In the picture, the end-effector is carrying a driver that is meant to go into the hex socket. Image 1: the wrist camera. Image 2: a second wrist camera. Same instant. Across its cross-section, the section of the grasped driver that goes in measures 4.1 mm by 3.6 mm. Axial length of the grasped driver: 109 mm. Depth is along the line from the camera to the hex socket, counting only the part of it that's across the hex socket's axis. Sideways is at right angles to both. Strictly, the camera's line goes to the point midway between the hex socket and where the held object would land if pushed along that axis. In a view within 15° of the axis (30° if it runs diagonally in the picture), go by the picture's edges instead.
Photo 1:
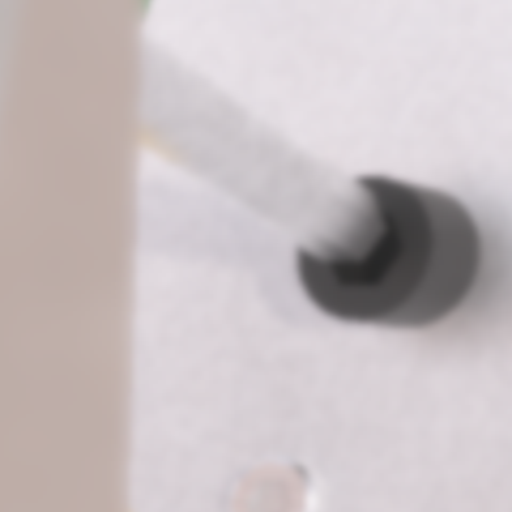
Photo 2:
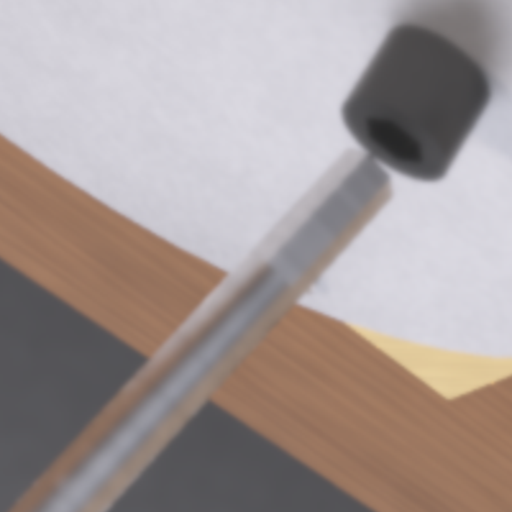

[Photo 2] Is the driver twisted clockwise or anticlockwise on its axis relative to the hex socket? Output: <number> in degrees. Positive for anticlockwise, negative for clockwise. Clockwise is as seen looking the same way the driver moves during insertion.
1
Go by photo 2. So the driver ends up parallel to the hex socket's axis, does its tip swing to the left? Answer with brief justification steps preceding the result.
Tip at (372, 169)
20 mm back along its center line: (167, 392)
If it were straight, that would be at (217, 422)
The difference has a component of 58.9 px to the left
At about 16.73 px/mm, that's 58.9 / 16.73 = 3.5 mm
Its rear end leans asin(3.5 / 20) = 10° that way, so its tip points to the right
Answer: Yes
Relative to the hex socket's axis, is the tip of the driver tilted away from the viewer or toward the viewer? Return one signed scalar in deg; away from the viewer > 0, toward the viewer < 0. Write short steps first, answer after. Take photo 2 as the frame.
If it were straight, the driver would be seen about 65° from end-on
It's seen about 70° from end-on
Its rear end leans 70 - 65 = 5° away from the viewer, so its tip points toward the viewer
Answer: -5
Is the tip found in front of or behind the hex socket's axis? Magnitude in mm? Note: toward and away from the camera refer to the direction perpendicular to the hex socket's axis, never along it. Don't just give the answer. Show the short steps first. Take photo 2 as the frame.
Photo 2: tip at (372, 169), hex socket at (394, 140)
Photo 1: tip at (348, 227), hex socket at (364, 247)
Let g be the gap along the axis, d the offset away from photo 2's camera, and s the offset to the right in photo 2
s ≈ -0.2 mm
In photo 2 it looks 2.3 mm out along the axis: 0.9 g + 0.44 d = 2.3
In photo 1 it looks -0.9 mm across the axis (down is positive): -0.95 d + 0.31 s = -0.9
Solving: g = 2.1 mm, d = 0.9 mm
Answer: Behind, 0.9 mm
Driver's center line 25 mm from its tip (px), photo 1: (188, 119)
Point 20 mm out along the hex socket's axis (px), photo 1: (170, 210)
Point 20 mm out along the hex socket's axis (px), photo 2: (239, 392)
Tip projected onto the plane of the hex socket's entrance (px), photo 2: (388, 143)
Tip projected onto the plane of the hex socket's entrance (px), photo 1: (367, 231)
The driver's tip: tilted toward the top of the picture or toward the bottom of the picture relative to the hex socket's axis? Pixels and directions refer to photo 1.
Down
